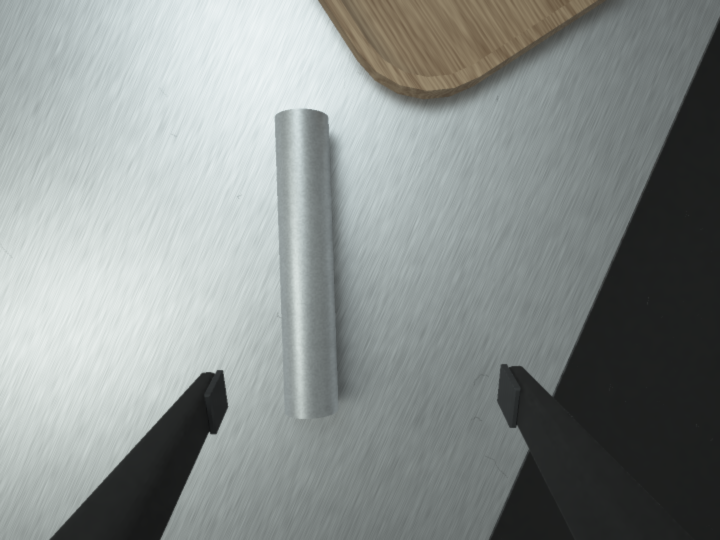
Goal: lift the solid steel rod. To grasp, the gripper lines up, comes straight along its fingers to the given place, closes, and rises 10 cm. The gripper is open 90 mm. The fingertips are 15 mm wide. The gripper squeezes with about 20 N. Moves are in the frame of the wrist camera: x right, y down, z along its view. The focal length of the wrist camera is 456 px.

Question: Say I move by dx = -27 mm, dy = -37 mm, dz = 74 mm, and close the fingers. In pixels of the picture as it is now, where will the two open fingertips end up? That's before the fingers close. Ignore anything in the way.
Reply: (216, 274) and (398, 270)

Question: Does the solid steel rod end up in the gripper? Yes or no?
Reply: No

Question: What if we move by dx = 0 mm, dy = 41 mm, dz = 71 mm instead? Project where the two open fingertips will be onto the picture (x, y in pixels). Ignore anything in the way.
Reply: (268, 433) and (454, 429)

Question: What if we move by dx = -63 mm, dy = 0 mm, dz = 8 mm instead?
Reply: (51, 382) and (309, 377)
